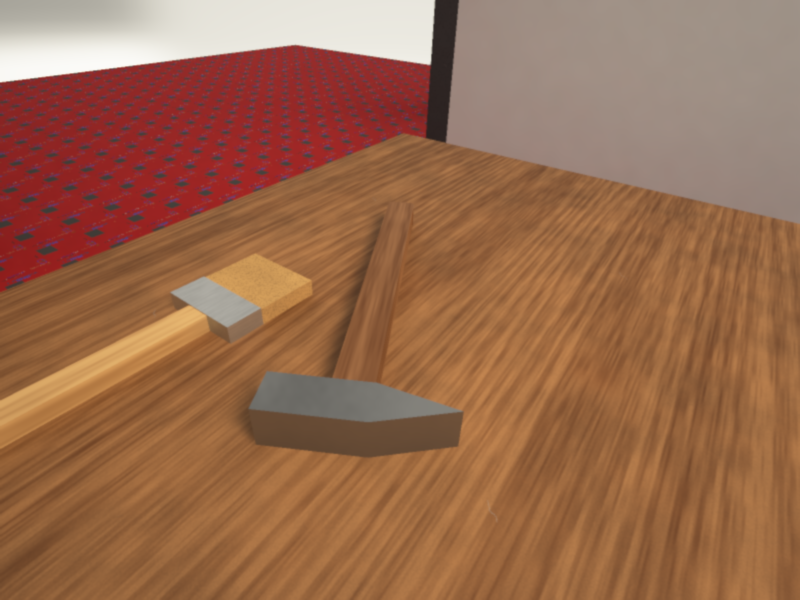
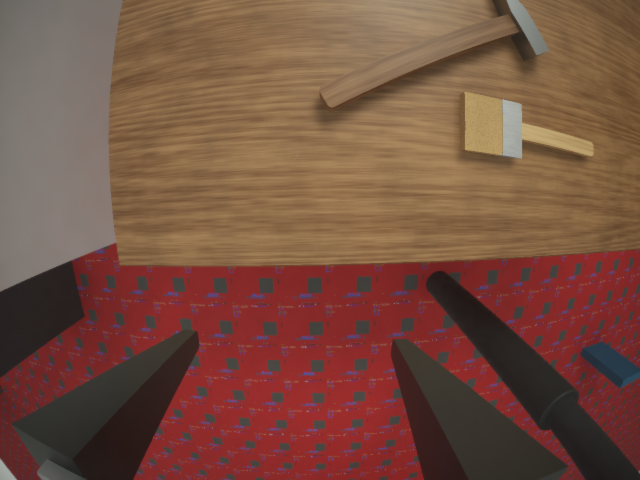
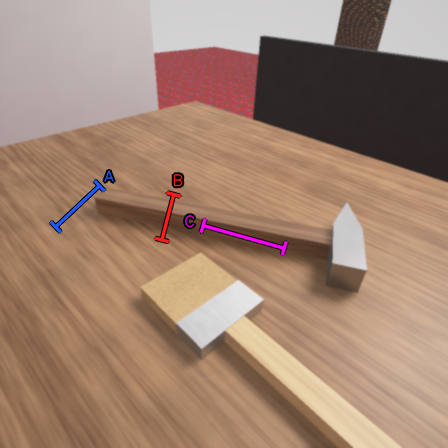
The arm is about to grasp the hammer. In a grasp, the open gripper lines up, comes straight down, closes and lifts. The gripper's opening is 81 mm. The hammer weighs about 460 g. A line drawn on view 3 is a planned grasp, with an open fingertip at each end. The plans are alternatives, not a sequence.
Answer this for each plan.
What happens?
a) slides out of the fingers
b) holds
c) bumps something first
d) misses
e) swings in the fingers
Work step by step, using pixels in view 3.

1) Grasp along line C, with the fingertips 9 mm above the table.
Open fingertips: (203, 225) and (284, 248)
Way in: a finger hits the hammer at (201, 219).
Answer: c

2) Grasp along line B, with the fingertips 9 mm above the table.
Open fingertips: (161, 239) and (173, 194)
Way in: clear.
The fingers overlap it by 10 mm from their tips.
Width at the pads: 26 mm
Once gripped, the pads press on it about 15° from head-on.
Weight: about 460 g
Center of mass: (323, 243), 154 mm horizontally from the middle of where it's gripped
That's more twist than the pads can resist.
Answer: e
